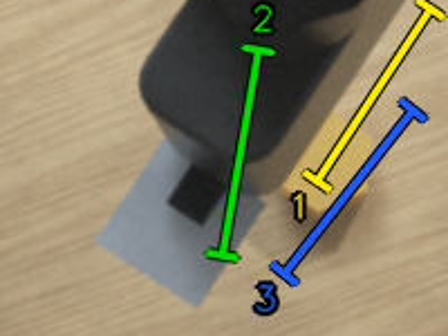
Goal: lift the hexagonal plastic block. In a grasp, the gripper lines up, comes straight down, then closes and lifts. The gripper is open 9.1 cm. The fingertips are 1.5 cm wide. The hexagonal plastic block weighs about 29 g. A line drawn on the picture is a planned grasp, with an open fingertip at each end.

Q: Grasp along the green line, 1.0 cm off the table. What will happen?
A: The fingers miss it, and close on air.
